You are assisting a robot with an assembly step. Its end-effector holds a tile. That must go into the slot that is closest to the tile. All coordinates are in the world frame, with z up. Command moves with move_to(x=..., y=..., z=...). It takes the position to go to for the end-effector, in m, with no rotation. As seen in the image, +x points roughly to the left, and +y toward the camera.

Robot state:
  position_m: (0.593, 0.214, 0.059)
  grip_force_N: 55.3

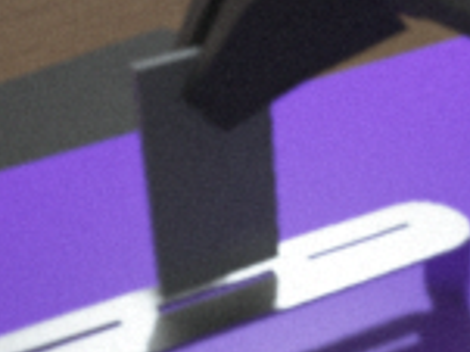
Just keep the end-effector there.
move_to(x=0.593, y=0.214, z=0.059)

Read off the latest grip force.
55.3 N
